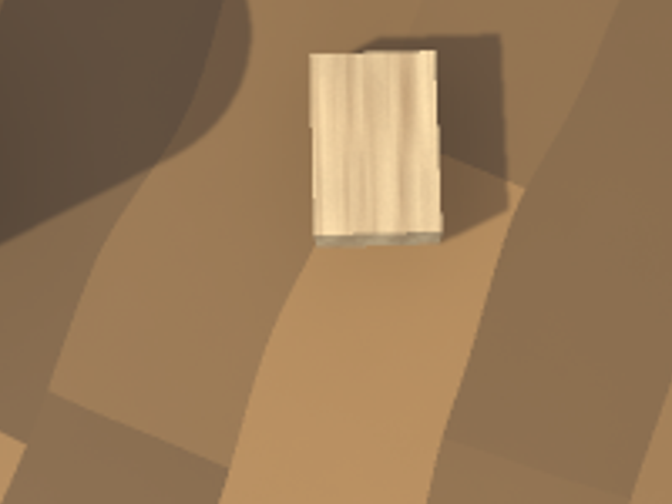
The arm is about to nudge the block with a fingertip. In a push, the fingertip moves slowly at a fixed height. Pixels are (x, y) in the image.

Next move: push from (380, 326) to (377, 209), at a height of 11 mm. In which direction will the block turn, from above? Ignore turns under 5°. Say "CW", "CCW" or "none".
none
